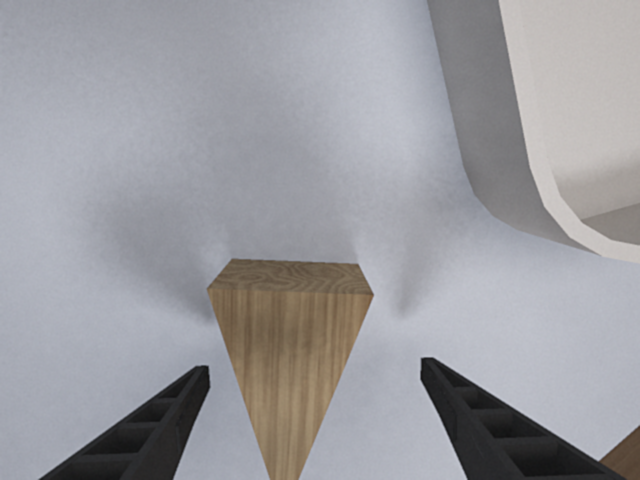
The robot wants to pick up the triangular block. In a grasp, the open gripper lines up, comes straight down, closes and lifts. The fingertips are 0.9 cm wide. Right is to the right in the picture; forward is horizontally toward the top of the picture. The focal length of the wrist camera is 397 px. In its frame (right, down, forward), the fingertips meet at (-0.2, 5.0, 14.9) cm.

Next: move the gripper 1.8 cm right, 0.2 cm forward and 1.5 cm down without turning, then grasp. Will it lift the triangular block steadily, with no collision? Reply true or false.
false
